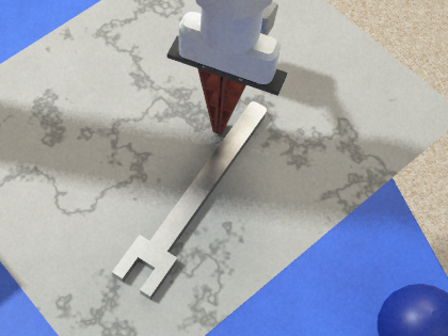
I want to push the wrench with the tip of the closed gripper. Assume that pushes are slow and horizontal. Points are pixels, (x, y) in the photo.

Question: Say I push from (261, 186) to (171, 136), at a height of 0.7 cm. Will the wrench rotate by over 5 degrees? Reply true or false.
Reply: true

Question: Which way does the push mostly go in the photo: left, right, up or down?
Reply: left
